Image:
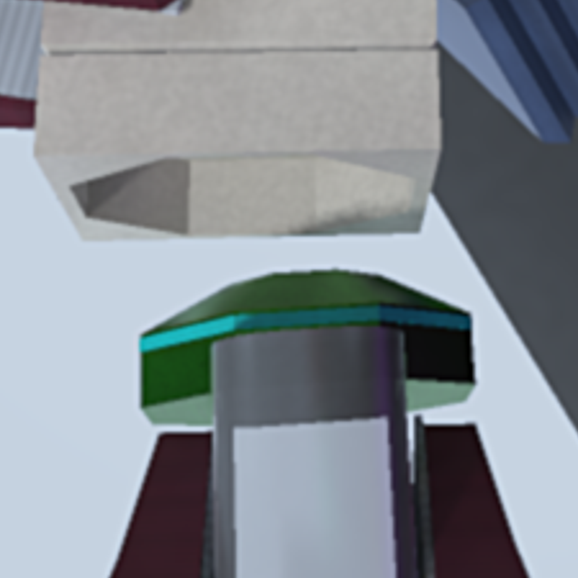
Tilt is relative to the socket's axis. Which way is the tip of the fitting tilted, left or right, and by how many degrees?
Left, 2 degrees
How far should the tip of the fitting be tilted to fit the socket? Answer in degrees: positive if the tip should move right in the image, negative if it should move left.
+2°
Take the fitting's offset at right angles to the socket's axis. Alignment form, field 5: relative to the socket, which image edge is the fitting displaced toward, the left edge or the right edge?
Right edge
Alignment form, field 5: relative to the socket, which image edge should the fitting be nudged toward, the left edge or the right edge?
Left edge
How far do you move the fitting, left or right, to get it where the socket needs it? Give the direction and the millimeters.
5 mm left
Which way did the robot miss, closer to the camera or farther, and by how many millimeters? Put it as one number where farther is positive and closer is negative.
+6 mm
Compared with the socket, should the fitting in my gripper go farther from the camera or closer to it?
It should go closer to the camera.
